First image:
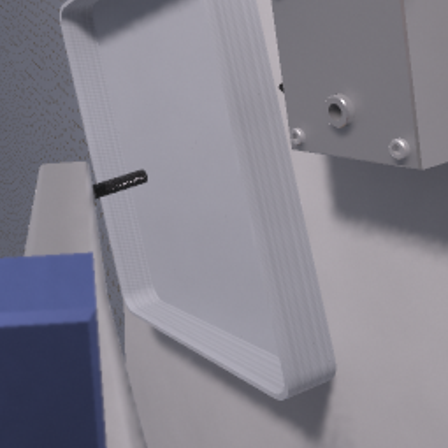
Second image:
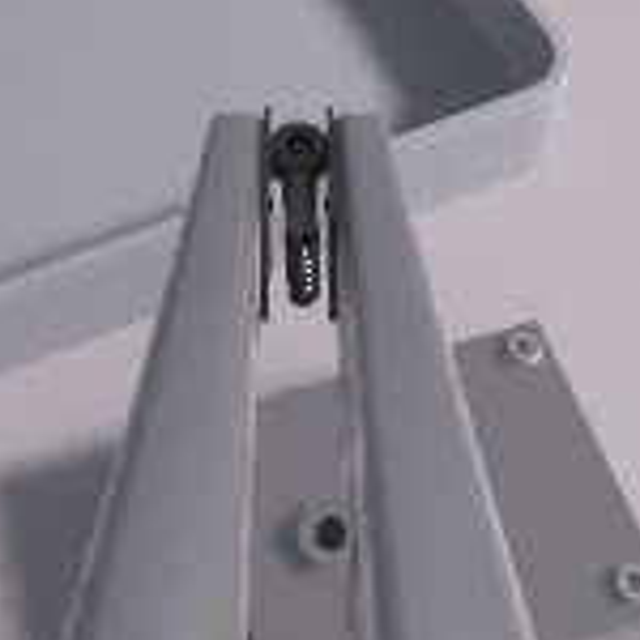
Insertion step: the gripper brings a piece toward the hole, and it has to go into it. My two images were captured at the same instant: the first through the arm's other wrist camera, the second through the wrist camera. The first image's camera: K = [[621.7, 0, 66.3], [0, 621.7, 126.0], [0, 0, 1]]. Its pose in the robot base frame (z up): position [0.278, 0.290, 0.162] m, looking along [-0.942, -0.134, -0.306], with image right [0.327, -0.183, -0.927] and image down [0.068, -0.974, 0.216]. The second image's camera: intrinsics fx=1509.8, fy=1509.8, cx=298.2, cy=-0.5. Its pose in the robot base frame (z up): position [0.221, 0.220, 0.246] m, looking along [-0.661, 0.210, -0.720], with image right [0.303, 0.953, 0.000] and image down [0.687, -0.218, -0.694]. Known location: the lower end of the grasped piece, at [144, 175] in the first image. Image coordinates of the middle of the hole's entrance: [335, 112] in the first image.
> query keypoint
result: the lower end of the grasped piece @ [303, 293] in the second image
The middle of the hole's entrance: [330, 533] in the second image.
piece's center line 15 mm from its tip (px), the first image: [95, 191]
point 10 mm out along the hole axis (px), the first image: [308, 119]
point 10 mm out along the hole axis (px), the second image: [331, 502]
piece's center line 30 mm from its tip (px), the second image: [298, 144]
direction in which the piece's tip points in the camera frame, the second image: [0.02, 0.66, 0.75]
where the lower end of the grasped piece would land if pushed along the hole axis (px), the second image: [302, 533]
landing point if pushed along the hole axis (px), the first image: [333, 124]
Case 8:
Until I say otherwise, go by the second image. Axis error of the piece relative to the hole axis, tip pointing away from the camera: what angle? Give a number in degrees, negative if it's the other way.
3
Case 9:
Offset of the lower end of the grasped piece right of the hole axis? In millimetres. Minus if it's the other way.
-4.1
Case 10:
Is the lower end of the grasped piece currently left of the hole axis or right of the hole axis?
left
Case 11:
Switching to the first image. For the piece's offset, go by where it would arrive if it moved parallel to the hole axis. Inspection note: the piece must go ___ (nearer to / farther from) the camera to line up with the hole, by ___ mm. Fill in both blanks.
Nearer to, 2.1 mm
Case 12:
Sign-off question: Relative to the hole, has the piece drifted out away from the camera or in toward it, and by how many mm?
Out away from the camera, 2.1 mm
